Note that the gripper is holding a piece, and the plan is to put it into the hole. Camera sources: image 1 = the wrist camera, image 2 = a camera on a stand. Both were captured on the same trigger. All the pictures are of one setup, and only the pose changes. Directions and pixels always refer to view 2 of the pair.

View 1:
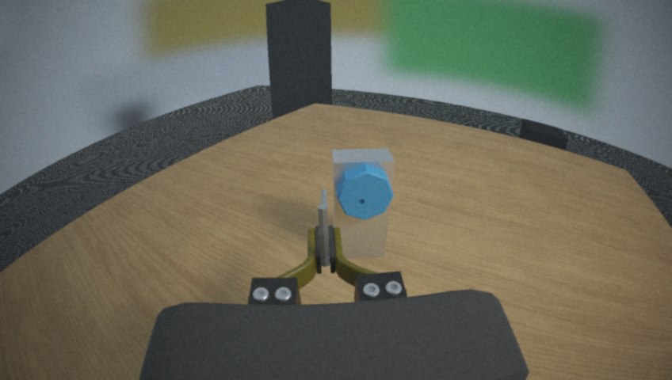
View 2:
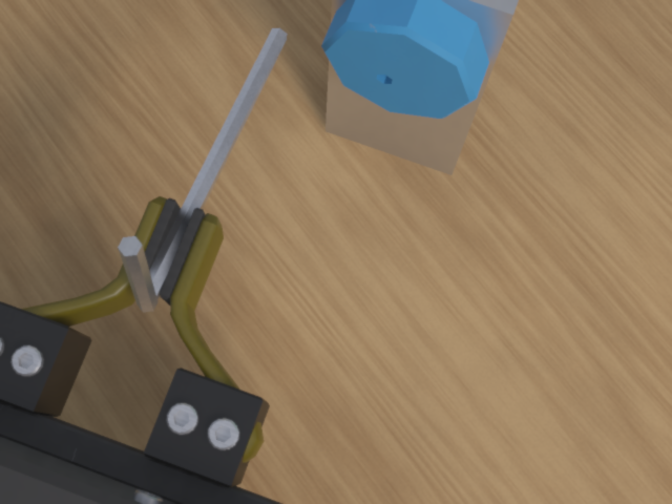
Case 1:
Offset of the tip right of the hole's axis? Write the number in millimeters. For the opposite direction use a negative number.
-25.8
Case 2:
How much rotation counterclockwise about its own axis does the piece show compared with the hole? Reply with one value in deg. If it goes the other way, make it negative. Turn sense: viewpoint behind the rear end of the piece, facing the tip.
0.0
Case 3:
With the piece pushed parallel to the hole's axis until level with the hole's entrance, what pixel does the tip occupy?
[285, 20]

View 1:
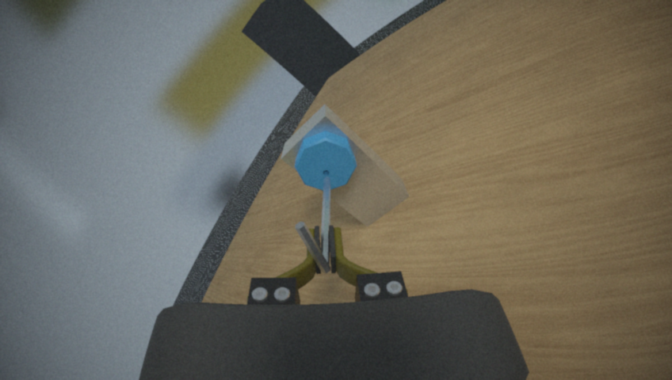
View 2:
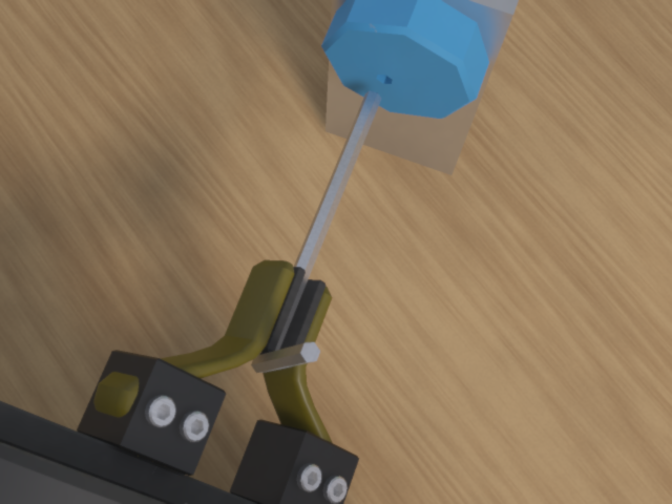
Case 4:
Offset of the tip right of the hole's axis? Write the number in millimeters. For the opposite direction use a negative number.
-0.9
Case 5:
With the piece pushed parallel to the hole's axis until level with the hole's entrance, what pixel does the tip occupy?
[379, 81]

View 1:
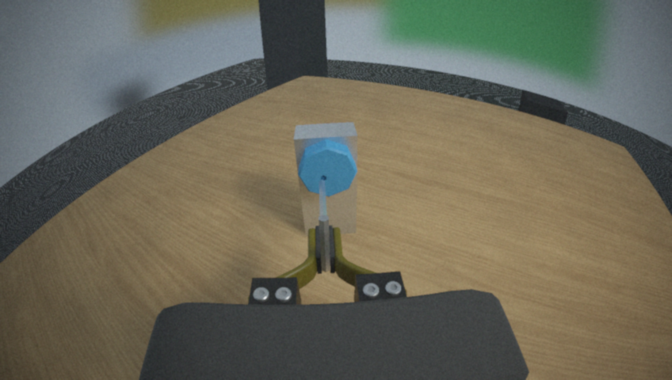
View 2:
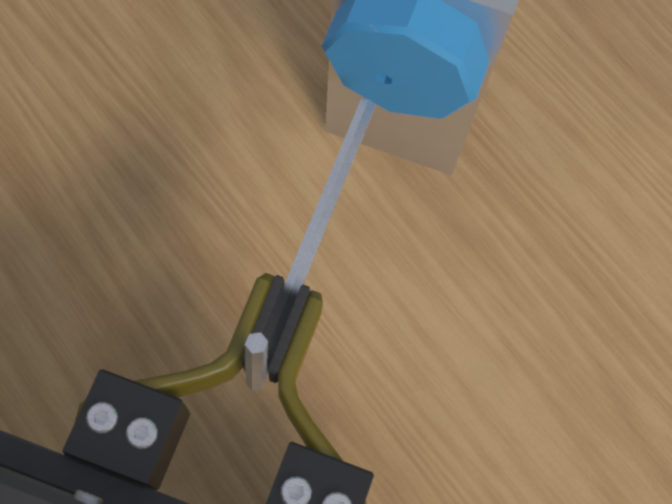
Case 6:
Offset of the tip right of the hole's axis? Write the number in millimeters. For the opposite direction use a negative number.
-1.4
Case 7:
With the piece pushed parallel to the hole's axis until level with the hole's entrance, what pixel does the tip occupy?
[380, 71]
